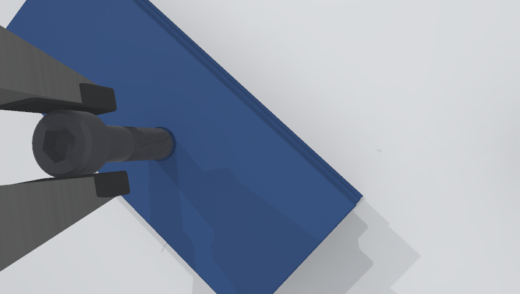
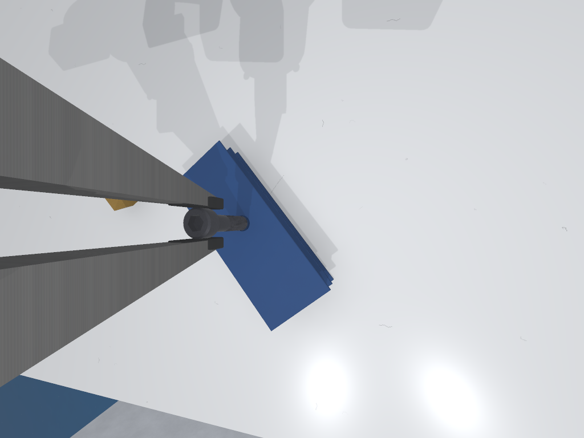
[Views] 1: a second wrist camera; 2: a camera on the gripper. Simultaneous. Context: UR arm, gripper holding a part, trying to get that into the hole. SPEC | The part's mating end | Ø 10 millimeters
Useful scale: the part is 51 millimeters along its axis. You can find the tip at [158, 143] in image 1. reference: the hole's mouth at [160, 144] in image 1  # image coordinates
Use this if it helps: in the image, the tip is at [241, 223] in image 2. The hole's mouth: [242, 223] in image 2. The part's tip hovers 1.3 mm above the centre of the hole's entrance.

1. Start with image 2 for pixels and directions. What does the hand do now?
It's lined up and straight, so guide it straight in.
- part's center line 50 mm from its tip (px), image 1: [61, 143]
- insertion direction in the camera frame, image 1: [0.25, 0.00, 0.97]
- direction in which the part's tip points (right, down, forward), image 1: [0.25, 0.00, 0.97]
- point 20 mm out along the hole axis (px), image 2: [228, 223]
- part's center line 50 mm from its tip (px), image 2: [196, 223]
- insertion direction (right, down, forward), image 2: [0.25, -0.01, 0.97]
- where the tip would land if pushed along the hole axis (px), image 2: [242, 223]
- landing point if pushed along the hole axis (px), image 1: [160, 144]
